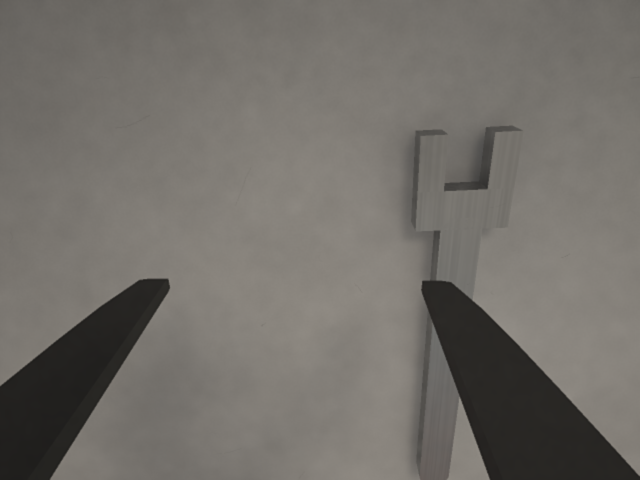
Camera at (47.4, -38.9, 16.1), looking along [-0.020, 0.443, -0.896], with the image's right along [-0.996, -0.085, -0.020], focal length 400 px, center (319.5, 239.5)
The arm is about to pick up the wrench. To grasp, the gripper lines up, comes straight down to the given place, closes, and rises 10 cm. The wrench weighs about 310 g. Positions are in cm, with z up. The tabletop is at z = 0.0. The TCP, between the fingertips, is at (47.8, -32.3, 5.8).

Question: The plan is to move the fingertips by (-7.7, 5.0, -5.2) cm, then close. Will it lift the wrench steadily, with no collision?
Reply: Yes

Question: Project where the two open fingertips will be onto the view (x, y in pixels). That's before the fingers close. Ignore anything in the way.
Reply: (377, 326) and (538, 327)

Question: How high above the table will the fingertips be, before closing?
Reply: 0.5 cm
